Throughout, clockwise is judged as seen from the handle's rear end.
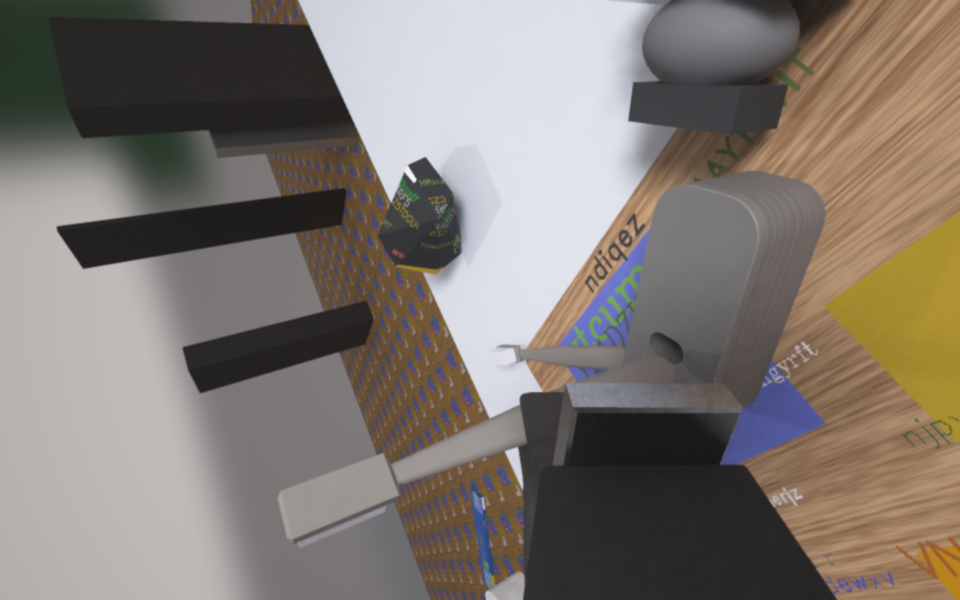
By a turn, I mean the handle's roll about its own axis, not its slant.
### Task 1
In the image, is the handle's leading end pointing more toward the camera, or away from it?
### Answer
Away
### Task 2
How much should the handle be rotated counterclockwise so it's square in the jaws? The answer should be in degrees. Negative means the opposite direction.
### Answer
+23.2
